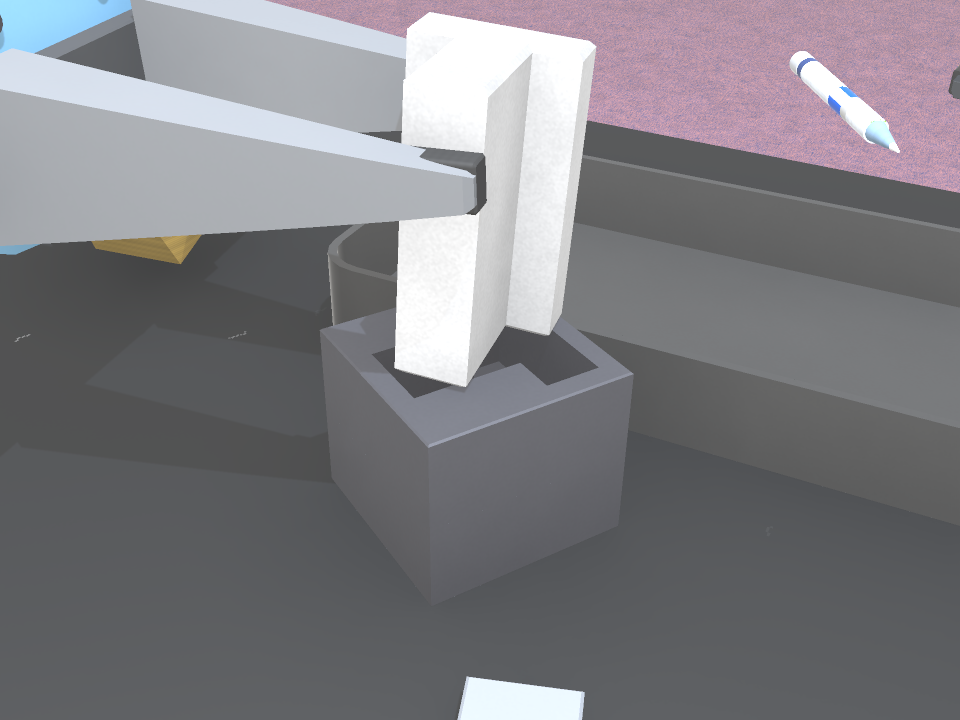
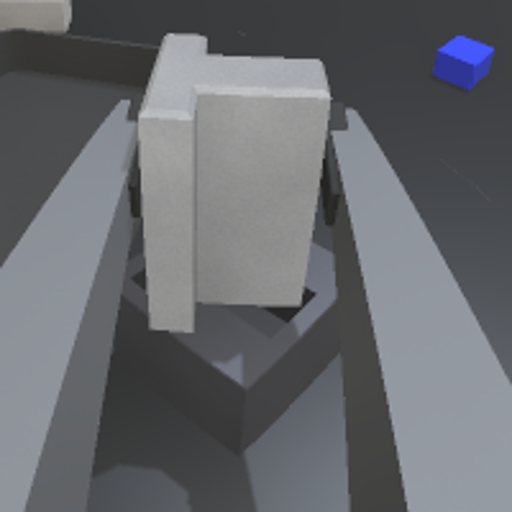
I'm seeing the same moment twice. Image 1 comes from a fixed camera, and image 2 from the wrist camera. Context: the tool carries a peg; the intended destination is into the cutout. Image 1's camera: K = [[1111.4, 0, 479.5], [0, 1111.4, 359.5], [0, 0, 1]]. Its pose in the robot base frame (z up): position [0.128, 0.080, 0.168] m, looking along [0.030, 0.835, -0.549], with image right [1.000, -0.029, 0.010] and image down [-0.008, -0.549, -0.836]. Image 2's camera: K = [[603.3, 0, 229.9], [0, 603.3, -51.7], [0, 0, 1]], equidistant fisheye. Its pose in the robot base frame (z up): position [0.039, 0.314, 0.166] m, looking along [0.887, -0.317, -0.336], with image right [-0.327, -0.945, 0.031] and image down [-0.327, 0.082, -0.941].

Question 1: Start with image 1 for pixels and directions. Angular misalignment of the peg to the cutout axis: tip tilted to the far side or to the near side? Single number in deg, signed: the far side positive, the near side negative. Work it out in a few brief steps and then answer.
If it were straight, the peg would be seen about 58° from end-on
It's seen about 56° from end-on
Its back end leans 58 - 56 = 2° to the near side, so its tip points to the far side
Answer: 2
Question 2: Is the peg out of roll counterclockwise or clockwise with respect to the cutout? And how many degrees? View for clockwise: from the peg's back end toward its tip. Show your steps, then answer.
Across its tip, its midline runs from x=389, y=320 to x=532, y=357
Matched to the cutout, that would run from x=423, y=302 to x=500, y=378
So it's rolled about 39° counterclockwise
Answer: 39° counterclockwise
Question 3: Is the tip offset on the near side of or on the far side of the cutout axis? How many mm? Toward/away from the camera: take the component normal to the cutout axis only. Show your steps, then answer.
Image 1: tip at x=459, y=338, cutout at x=472, y=349
Image 2: tip at x=229, y=284, cutout at x=235, y=278
Let g be the gap along the axis, d the offset away from image 1's camera, and s the offset to the right in image 1
s ≈ -2.6 mm
In image 1 it looks 2.3 mm out along the axis: 0.84 g + 0.54 d = 2.3
In image 2 it looks -1.5 mm across the axis (right is positive): -0.94 d - 0.35 s = -1.5
Solving: g = 1.1 mm, d = 2.6 mm
Answer: 2.6 mm to the far side
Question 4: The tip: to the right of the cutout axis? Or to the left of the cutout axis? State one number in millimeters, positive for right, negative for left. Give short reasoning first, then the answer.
Tip at x=459, y=338, cutout at x=472, y=349
Gap along the axis ≈ 1.1 mm
Pushed straight in, it lands at x=459, y=343
Its miss has a component of 12.4 px left
Scale that way ≈ 4.75 px/mm
Offset = 12.4 / 4.75 = 2.6 mm
Answer: -2.6
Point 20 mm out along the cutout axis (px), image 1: x=472, y=265
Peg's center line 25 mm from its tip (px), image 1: x=467, y=233
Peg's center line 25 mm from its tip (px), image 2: x=232, y=212
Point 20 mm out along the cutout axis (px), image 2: x=238, y=225
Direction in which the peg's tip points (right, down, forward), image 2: [-0.04, 0.96, 0.28]
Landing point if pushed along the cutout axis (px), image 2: x=228, y=287
